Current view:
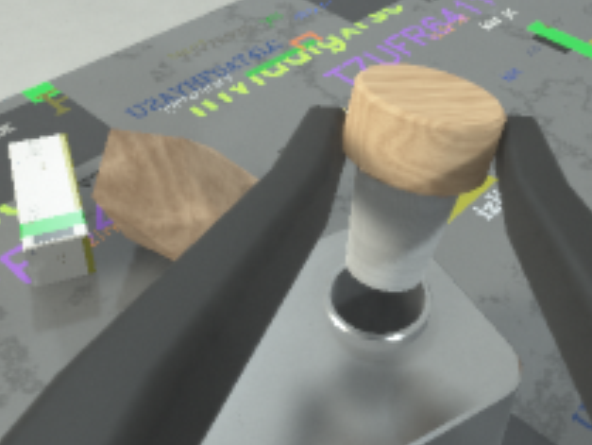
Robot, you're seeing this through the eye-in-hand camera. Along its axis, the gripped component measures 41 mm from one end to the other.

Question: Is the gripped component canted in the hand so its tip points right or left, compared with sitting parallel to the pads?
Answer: Left
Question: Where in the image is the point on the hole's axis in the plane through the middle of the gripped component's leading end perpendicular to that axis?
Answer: (384, 247)
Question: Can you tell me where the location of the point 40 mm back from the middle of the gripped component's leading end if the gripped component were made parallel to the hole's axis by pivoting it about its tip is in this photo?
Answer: (402, 118)
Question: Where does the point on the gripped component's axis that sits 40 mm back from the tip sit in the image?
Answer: (430, 98)
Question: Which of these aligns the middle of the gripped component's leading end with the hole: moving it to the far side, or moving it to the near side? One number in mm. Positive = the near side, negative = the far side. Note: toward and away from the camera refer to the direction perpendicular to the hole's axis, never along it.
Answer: -5.9
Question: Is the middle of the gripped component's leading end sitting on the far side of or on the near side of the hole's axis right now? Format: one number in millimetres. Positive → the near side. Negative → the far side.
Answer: 5.9
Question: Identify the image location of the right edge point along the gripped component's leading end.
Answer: (421, 276)
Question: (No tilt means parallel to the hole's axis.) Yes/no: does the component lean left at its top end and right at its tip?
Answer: no
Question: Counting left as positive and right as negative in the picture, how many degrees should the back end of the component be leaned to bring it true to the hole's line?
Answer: 7°
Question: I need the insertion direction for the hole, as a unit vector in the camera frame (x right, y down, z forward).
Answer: [-0.10, 0.80, 0.60]
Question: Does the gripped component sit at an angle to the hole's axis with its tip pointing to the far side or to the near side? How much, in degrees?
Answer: Near side, 14°
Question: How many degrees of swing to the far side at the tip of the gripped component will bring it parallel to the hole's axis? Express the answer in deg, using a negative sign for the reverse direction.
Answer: 14
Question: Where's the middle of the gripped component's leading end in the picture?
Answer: (383, 267)
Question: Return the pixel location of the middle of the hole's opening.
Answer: (378, 294)
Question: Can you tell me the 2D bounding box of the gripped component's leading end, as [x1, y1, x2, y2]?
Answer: [345, 245, 421, 291]
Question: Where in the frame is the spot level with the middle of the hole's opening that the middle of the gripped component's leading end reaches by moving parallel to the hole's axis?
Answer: (378, 315)
